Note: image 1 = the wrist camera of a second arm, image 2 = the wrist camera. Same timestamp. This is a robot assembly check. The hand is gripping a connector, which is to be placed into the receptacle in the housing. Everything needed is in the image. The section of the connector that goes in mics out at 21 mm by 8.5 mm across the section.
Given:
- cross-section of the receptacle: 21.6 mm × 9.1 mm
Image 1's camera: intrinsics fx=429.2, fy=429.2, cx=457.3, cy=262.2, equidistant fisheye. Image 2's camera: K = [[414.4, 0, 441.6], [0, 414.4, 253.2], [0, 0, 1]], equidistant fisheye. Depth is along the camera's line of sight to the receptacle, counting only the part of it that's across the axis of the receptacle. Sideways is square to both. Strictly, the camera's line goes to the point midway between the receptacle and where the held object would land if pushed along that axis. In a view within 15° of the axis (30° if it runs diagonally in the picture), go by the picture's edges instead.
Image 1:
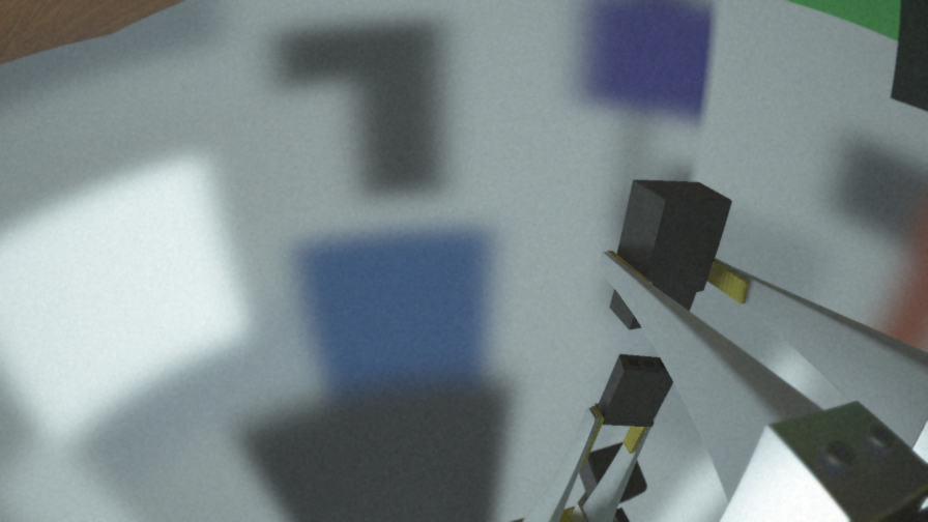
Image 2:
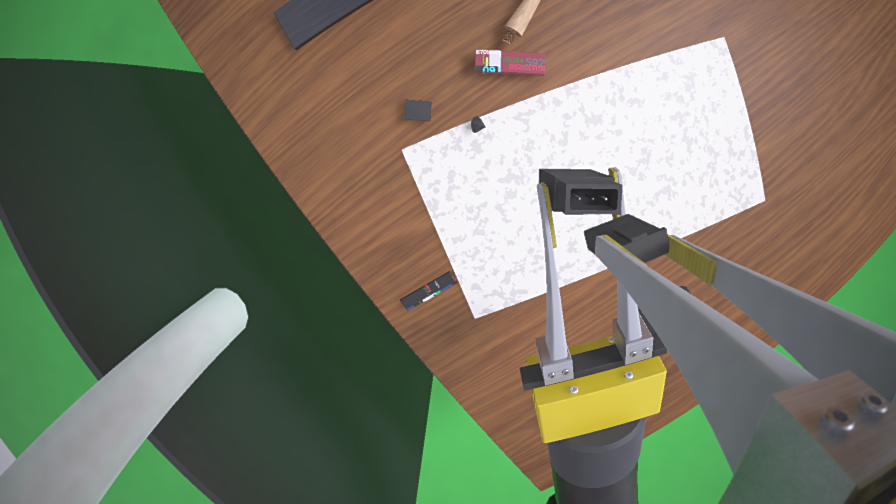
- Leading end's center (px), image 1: [649, 363]
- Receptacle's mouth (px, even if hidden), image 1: [648, 313]
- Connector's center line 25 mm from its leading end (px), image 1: [625, 413]
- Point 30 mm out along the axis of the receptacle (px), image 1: [625, 378]
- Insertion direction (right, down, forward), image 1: [0.05, -0.87, -0.48]
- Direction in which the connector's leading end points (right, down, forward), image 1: [0.10, -0.87, -0.48]
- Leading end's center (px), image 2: [608, 231]
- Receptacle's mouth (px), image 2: [594, 199]
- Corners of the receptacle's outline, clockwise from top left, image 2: [570, 188], [618, 189], [617, 210], [569, 210]
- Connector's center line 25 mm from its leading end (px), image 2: [638, 249]
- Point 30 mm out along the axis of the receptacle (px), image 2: [623, 215]
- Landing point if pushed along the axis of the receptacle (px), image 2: [596, 223]
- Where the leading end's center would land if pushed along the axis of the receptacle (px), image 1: [661, 332]
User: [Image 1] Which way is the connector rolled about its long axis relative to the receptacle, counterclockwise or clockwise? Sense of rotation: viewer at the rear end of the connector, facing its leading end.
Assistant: Counterclockwise
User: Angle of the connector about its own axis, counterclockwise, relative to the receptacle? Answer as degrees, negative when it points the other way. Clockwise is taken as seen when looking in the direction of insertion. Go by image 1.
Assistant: 19
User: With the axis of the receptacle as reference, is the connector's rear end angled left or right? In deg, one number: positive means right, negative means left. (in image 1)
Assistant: -2
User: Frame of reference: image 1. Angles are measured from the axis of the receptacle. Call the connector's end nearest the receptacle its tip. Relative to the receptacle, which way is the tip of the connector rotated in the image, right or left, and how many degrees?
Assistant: Right, 2 degrees
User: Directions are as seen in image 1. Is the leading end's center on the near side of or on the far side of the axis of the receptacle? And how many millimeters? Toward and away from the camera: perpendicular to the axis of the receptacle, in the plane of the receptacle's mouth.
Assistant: Near side, 8.3 mm
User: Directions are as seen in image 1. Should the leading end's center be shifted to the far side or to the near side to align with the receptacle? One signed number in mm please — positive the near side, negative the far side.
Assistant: -8.3
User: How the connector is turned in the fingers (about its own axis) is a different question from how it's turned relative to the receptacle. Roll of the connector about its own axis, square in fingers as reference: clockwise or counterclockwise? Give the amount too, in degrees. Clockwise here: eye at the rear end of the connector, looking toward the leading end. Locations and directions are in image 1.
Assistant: Counterclockwise, 19°
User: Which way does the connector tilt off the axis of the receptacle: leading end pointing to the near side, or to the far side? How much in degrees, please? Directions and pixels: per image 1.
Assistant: Far side, 2°
